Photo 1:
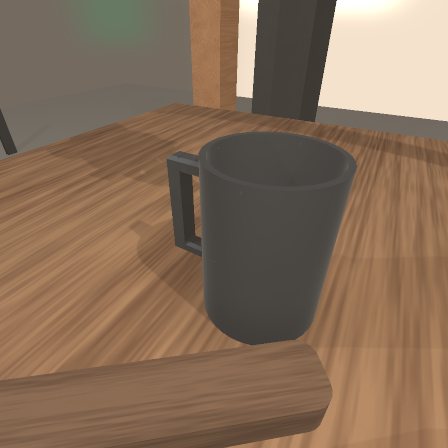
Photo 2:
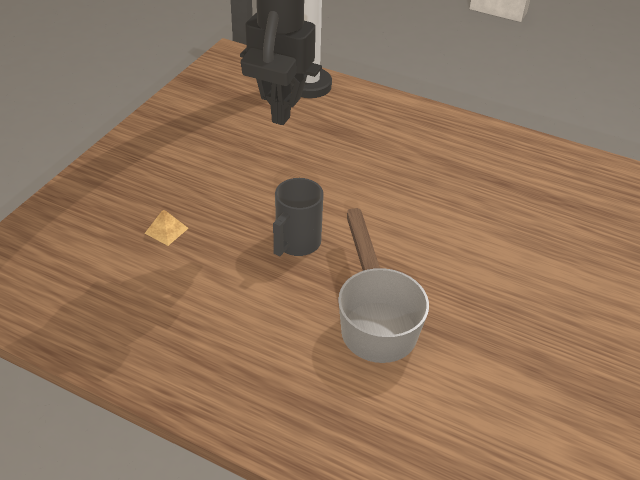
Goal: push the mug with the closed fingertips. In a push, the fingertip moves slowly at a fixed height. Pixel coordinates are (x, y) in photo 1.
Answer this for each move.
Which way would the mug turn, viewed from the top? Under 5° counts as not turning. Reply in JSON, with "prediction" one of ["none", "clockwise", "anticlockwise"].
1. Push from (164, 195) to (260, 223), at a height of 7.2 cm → {"prediction": "anticlockwise"}
